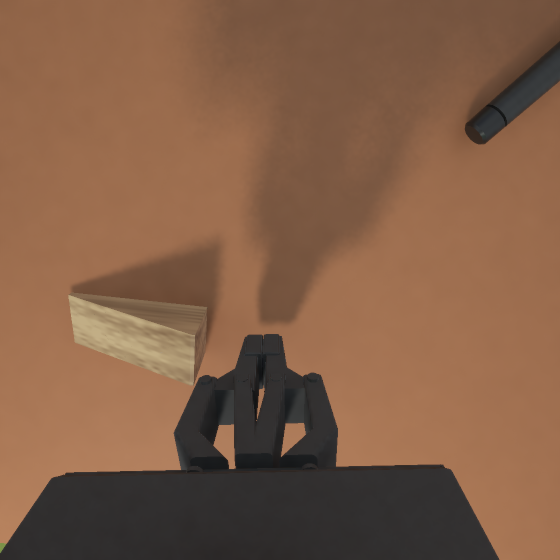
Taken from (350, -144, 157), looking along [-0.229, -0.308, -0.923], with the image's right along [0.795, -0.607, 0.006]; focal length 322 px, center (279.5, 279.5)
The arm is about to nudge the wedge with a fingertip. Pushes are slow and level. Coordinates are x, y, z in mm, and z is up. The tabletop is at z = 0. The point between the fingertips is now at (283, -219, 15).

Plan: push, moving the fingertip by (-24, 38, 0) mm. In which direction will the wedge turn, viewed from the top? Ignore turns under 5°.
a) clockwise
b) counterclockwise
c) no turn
b

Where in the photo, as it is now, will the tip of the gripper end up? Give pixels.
(180, 326)

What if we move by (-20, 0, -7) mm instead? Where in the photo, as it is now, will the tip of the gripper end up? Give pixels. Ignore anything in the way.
(236, 362)
